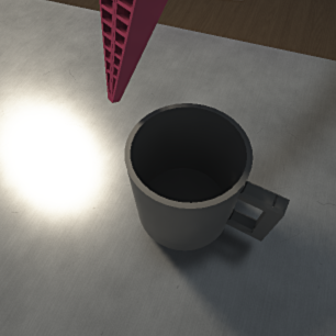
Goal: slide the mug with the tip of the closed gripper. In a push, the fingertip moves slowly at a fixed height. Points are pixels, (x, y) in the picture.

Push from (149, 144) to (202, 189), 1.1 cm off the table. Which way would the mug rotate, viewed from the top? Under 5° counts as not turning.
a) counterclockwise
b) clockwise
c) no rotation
b
